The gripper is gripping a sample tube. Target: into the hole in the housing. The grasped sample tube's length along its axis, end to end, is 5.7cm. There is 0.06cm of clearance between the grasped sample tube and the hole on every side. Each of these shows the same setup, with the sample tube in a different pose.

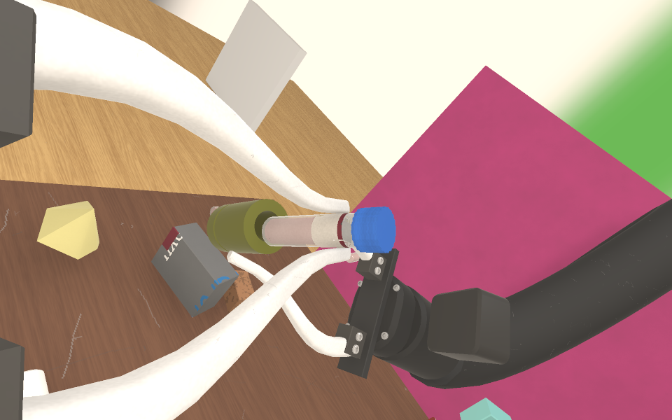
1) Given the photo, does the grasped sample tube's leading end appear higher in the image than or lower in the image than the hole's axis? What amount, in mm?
Lower, 2.4 mm

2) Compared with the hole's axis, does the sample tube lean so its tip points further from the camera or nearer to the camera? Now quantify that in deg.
Nearer, 9 degrees
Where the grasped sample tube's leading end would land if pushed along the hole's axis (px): (268, 231)
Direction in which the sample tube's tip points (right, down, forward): [-0.83, 0.05, 0.55]

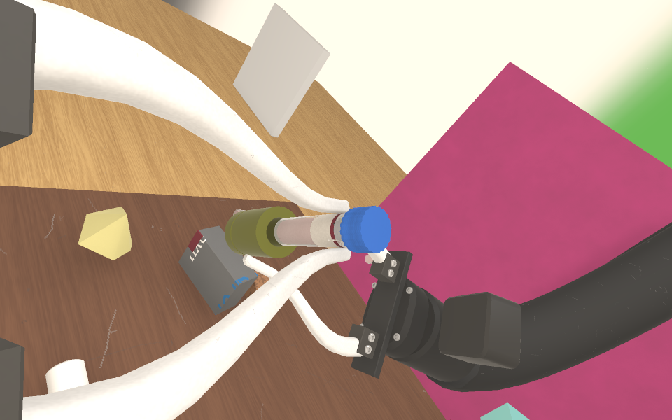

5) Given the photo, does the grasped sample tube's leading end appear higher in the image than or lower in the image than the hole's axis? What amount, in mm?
0.0 mm

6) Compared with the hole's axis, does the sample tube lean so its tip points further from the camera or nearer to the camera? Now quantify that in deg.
0 degrees
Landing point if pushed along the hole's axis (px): (279, 232)
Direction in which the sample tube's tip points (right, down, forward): [-0.68, 0.07, 0.73]

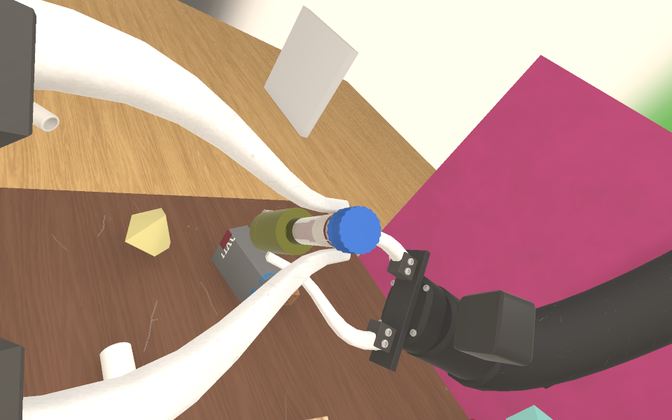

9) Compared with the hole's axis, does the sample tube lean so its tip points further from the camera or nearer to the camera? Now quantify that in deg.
Further, 12 degrees
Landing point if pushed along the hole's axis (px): (293, 231)
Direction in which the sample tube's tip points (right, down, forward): [-0.43, 0.07, 0.90]

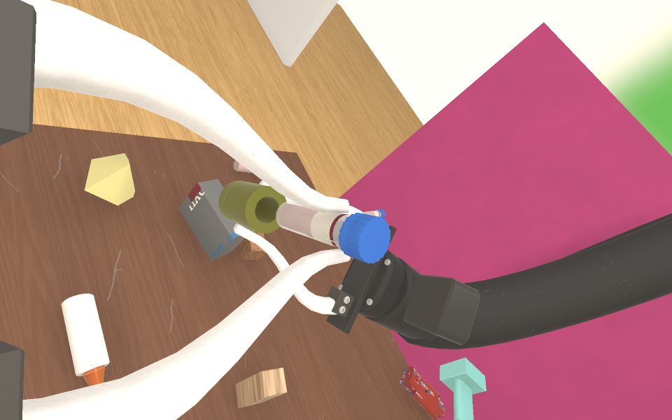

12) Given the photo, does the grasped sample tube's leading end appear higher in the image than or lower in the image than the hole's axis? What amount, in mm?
Higher, 0.5 mm

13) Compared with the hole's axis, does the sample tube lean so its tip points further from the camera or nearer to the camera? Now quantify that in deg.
Further, 1 degree
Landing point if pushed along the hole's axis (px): (265, 208)
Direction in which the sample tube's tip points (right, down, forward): [-0.65, -0.14, 0.74]

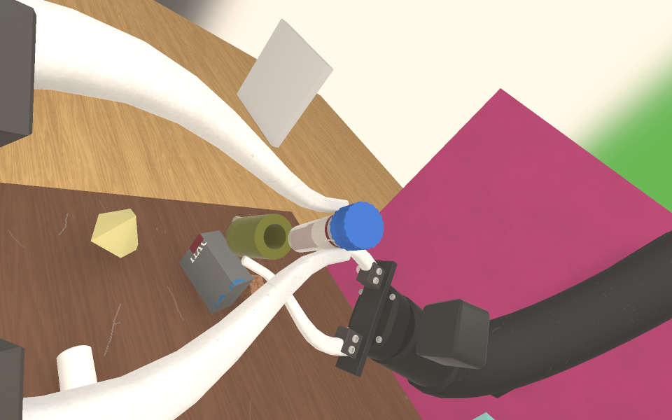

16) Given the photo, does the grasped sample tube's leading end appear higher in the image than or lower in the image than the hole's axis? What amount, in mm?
Lower, 1.3 mm

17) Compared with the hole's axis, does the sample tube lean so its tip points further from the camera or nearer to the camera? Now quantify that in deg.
Further, 14 degrees
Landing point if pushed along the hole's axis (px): (272, 238)
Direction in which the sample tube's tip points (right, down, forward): [-0.49, 0.16, 0.86]
